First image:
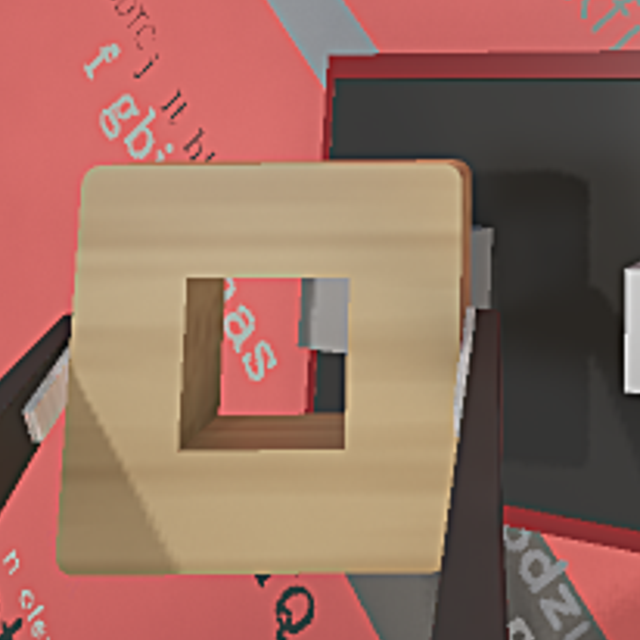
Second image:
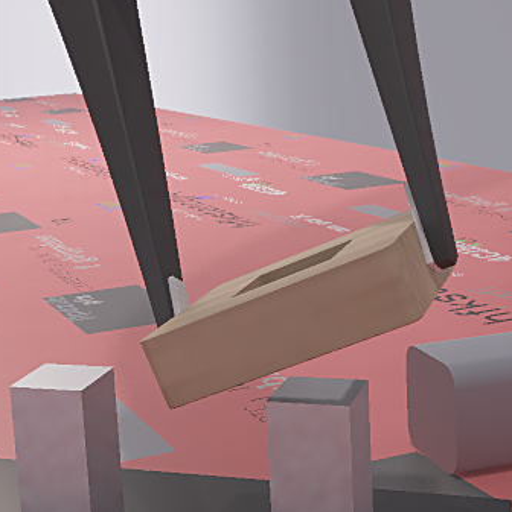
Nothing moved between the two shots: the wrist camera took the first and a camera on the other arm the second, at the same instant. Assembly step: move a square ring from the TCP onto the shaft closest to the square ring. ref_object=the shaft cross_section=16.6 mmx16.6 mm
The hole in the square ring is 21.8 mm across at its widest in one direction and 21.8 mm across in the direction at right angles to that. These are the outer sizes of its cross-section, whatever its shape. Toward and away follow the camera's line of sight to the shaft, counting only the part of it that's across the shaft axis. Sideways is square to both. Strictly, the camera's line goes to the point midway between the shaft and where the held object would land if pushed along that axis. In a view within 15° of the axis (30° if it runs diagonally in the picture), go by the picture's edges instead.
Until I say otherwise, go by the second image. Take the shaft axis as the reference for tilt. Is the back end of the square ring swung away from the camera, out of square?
Yes
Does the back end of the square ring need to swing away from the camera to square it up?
No
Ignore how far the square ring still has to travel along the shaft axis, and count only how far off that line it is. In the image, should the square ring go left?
Yes
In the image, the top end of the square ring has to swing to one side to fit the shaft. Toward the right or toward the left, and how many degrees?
Toward the right, 21°
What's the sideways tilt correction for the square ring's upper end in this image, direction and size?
Right, 21°
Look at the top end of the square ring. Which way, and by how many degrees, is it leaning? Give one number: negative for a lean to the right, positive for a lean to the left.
+21°
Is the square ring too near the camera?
No
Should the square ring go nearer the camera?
Yes
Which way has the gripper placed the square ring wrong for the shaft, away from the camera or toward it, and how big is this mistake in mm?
Away from the camera, 3.5 mm.
